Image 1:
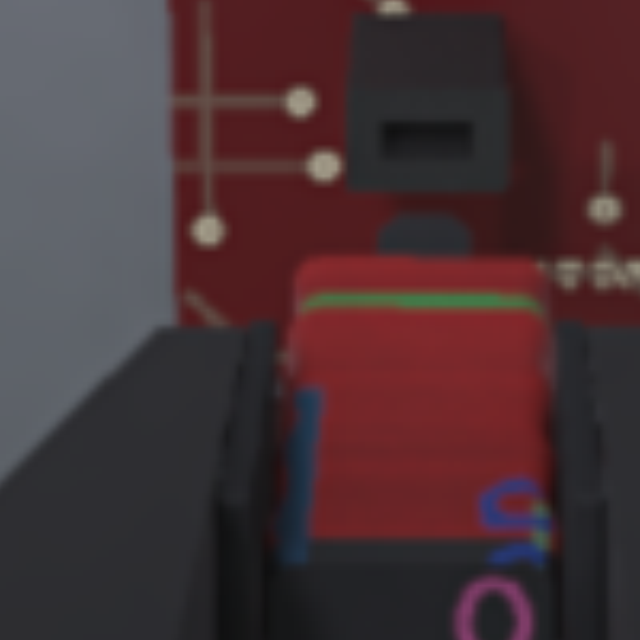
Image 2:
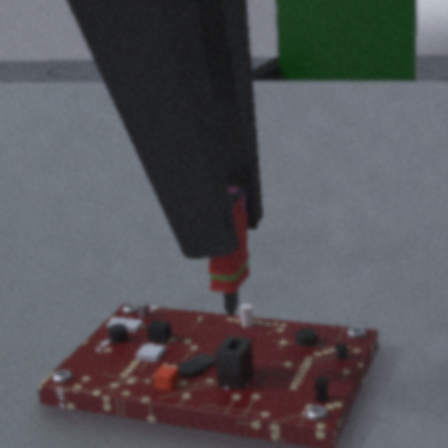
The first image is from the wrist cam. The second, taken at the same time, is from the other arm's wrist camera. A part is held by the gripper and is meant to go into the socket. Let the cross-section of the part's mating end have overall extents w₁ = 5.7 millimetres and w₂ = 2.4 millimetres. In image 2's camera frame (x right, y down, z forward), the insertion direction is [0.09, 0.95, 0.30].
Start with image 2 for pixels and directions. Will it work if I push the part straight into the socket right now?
Yes. It's lined up and straight, so guide it straight in.
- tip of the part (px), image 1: (424, 223)
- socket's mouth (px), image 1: (426, 141)
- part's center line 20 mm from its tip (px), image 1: (417, 431)
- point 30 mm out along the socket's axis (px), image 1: (421, 436)
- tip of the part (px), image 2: (232, 313)
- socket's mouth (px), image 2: (233, 345)
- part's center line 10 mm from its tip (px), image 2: (230, 280)
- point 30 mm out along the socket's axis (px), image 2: (227, 244)
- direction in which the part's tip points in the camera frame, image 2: [0.10, 0.95, 0.31]
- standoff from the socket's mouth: 10 mm
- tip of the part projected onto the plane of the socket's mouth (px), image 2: (234, 345)
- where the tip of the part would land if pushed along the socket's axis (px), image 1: (426, 142)

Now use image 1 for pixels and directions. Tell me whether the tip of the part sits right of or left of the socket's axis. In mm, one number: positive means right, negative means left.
0
